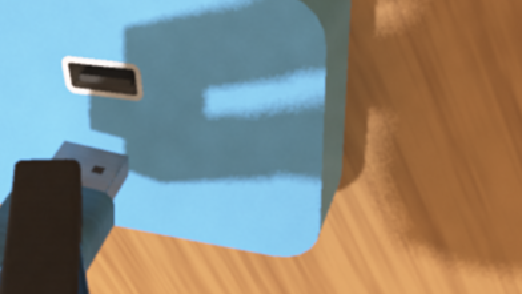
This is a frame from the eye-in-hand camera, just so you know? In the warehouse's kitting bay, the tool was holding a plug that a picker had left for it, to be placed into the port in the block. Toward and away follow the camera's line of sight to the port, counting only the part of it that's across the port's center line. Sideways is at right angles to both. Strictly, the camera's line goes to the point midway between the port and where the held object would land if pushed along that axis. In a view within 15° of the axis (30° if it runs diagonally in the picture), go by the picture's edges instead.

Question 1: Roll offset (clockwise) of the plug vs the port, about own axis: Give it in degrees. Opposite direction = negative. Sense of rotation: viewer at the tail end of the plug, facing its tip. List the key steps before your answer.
Across its tip, its midline runs from (64, 149) to (129, 165)
Matched to the port, that would run from (65, 153) to (128, 161)
So it's rolled about 7° clockwise
Answer: 7
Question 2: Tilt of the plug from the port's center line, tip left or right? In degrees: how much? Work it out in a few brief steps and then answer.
Tip at (96, 157)
10 mm back along its center line: (73, 192)
If it were straight, that would be at (71, 191)
The difference has a component of 2.0 px right
At about 6.09 px/mm, that's 2.0 / 6.09 = 0.3 mm
Its tail end leans asin(0.3 / 10) = 2° that way, so its tip points left
Answer: left, 2°
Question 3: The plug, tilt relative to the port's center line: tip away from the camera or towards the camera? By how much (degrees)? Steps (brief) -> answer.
If it were straight, the plug would be seen about 45° from end-on
It's seen about 44° from end-on
Its tail end leans 45 - 44 = 1° towards the camera, so its tip points away from the camera
Answer: away, 1°
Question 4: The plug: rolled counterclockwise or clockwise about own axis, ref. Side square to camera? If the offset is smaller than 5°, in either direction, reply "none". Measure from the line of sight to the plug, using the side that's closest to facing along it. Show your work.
Across its tip, its midline runs from (64, 149) to (129, 165)
Square to the camera, that would run from (67, 137) to (125, 176)
So it's rolled about 27° counterclockwise
Answer: counterclockwise
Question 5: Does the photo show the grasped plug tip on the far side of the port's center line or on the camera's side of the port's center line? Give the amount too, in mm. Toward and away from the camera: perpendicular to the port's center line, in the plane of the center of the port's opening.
far side, 8.6 mm
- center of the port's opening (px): (102, 78)
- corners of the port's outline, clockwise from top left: (66, 61), (135, 68), (138, 96), (71, 87)
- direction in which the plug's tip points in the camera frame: [0.36, -0.63, 0.69]
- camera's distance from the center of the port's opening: 14.8 cm
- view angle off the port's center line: 41°
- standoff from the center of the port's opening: 7.2 mm
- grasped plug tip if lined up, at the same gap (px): (84, 100)
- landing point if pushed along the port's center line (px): (113, 134)
